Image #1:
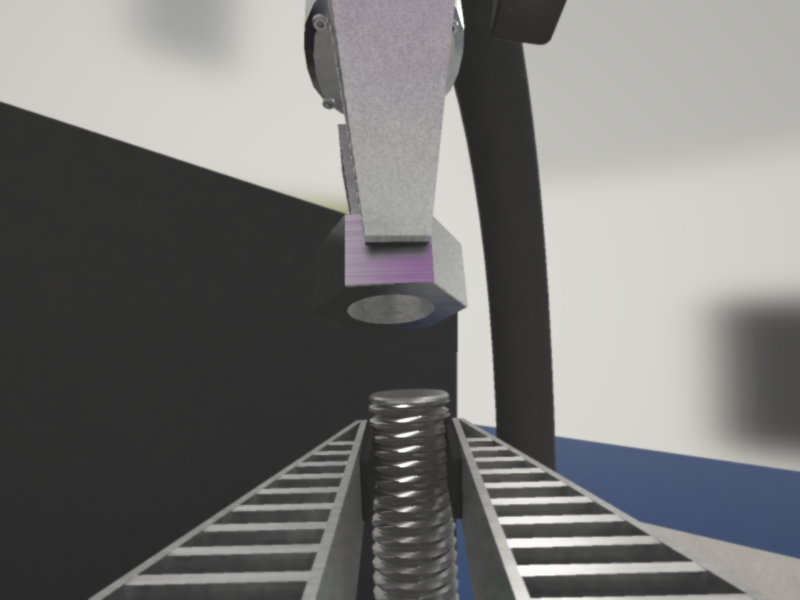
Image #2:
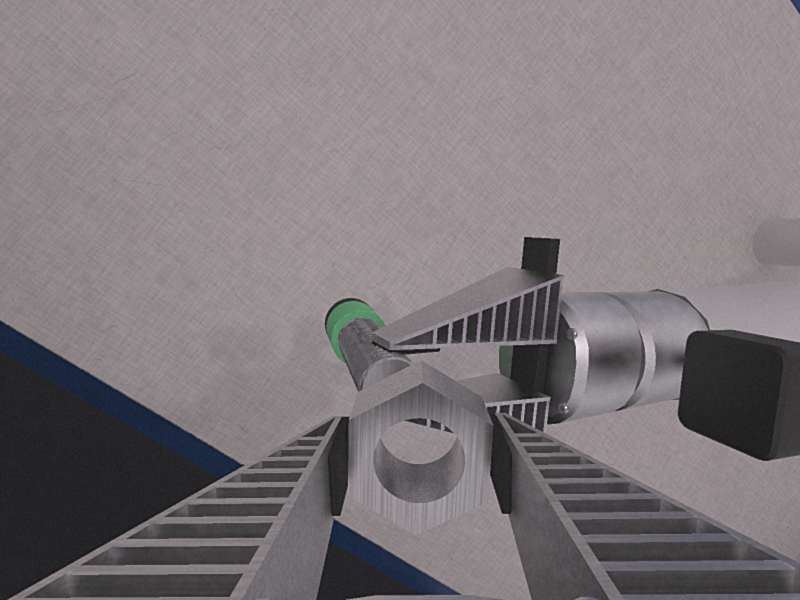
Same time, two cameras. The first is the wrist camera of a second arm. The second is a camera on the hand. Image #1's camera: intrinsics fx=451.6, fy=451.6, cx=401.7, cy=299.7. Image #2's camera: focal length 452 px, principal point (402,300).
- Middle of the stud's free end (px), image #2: (392,388)
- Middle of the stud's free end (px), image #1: (408,393)
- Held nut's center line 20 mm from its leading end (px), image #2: (419,460)

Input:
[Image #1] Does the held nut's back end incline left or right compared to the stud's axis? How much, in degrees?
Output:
0°
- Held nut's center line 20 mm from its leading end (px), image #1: (388,248)
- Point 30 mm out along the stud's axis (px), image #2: (414,423)
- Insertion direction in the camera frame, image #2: [-0.25, -0.17, 0.95]

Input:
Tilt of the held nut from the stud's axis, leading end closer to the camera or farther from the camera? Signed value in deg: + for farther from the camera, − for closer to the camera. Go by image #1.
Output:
-16
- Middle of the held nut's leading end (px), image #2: (418,427)
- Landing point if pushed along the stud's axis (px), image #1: (393,395)
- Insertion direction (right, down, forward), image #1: [0.04, 1.00, -0.09]

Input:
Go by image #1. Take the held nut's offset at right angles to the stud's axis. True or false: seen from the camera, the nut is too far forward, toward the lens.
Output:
True

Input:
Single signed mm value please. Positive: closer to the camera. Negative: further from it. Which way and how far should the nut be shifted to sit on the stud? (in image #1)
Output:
-3
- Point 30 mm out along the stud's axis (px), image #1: (404,290)
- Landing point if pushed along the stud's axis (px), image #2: (400,399)
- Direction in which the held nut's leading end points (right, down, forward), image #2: [0.02, -0.17, 0.99]
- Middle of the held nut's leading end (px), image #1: (391,310)
